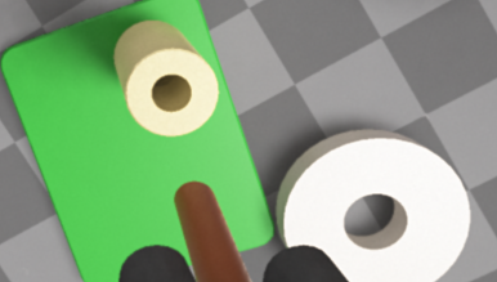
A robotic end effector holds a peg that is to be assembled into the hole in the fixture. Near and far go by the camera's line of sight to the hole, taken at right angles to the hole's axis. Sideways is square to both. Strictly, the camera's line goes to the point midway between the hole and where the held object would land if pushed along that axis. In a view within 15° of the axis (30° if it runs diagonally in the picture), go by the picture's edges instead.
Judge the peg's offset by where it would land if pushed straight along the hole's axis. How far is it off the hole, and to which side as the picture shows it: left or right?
5.6 mm to the left

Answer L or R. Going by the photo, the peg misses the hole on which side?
L

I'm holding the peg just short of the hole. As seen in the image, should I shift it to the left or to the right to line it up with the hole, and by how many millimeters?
To the right, 5.6 mm

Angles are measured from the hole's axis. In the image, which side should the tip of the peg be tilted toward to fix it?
Left

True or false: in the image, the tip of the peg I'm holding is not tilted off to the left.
True

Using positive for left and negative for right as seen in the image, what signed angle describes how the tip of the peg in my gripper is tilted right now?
-2°

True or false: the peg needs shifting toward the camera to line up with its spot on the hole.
True

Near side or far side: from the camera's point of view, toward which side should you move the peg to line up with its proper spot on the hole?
Near side
